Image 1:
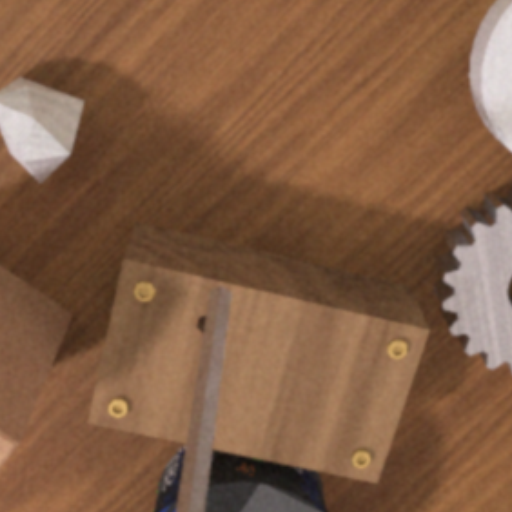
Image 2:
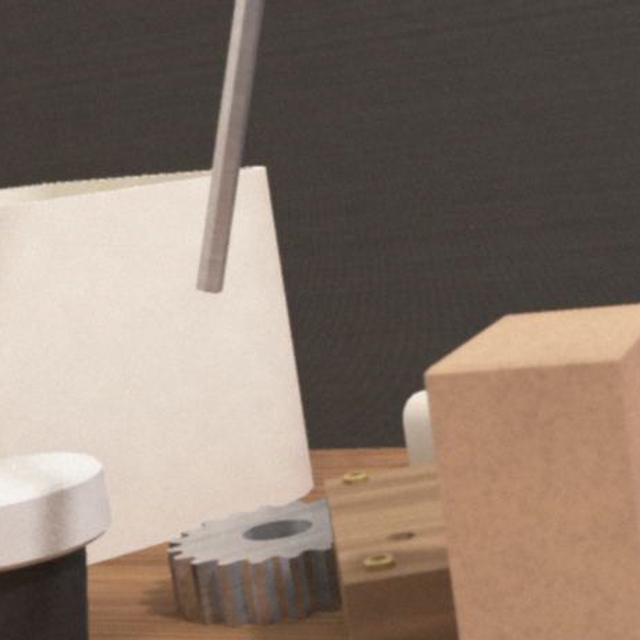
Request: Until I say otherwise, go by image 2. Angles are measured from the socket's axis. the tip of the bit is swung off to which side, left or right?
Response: left

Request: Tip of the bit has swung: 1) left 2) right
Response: 1

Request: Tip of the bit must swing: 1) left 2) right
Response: 2

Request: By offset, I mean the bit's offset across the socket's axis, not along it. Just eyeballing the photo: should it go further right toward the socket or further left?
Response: It should go further right.

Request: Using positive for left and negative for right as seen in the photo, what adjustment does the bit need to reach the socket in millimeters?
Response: -22.2 mm

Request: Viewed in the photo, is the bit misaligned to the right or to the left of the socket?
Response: Left

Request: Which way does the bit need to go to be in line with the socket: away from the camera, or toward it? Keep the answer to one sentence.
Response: It needs to go away from the camera.

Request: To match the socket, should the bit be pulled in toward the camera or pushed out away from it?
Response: Pushed out

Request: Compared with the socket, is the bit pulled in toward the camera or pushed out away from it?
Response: Pulled in
